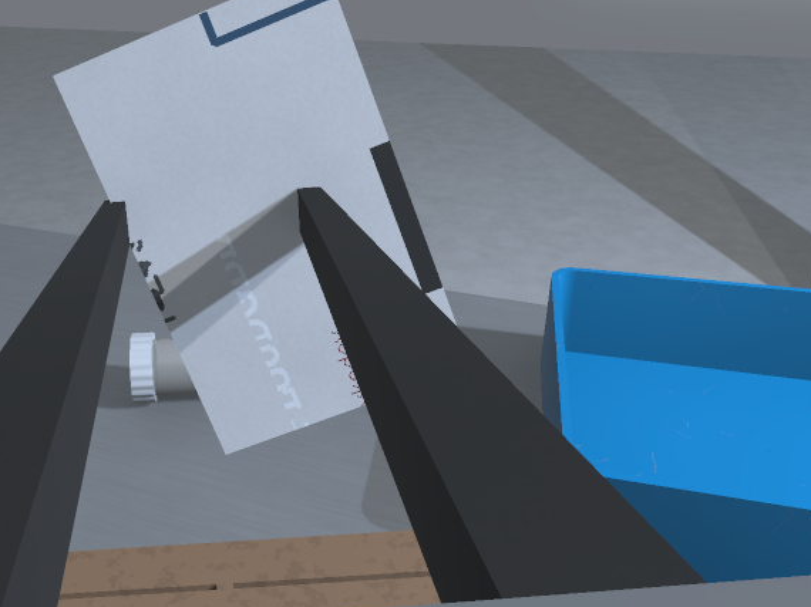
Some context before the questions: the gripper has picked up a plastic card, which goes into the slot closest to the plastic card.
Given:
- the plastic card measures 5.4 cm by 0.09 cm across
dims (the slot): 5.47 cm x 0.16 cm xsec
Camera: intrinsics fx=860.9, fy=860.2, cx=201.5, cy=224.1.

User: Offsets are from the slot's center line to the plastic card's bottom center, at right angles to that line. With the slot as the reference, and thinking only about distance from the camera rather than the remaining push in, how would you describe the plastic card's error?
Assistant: Further from the camera than the target
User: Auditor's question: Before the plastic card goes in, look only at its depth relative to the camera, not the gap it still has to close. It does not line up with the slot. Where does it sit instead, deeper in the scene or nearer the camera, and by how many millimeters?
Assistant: Deeper in the scene, 2 mm
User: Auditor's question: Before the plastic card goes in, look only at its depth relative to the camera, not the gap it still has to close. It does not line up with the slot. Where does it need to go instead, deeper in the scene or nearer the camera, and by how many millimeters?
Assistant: Nearer the camera, 2 mm
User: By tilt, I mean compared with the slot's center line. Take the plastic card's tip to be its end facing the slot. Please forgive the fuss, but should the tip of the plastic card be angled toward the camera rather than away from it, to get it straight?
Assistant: No
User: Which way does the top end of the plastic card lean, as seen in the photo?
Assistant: Left
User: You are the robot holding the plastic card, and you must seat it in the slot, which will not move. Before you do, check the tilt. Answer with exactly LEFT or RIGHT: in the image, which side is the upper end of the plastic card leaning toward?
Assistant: LEFT
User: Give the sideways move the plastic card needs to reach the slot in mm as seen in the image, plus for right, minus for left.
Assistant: +2 mm
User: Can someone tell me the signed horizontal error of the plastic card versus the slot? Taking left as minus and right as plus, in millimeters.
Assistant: -2 mm
